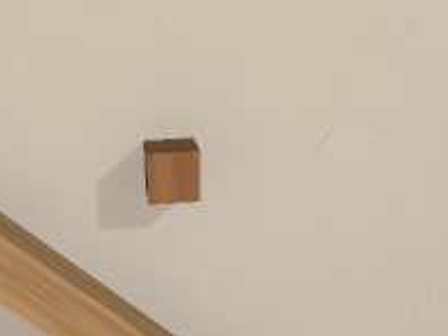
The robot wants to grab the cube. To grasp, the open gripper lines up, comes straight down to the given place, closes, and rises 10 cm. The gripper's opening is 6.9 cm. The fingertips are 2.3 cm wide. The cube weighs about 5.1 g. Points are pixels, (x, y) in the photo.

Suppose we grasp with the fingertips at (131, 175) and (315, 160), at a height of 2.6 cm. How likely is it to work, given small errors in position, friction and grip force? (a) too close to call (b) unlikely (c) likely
b
